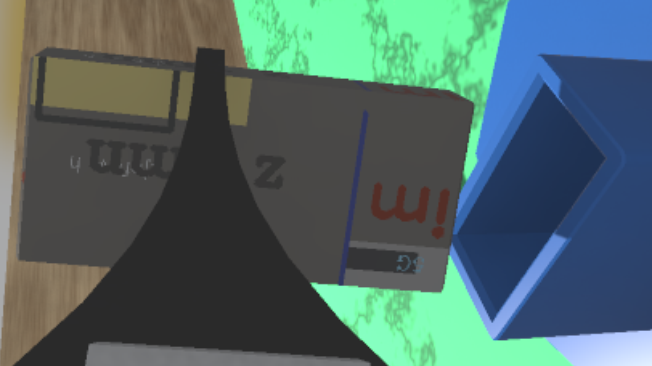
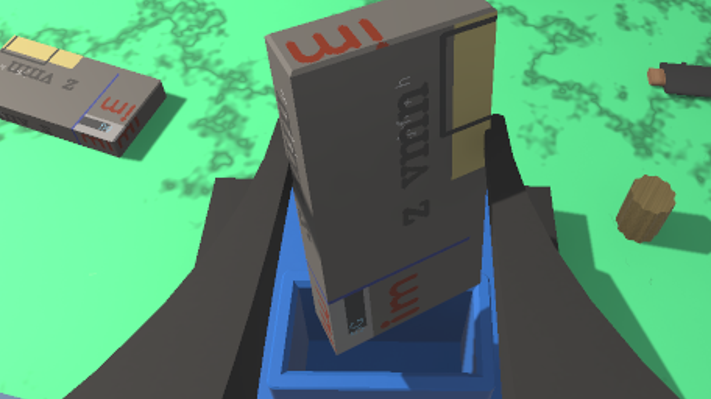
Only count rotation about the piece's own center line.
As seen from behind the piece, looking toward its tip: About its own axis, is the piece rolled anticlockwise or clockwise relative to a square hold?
anticlockwise
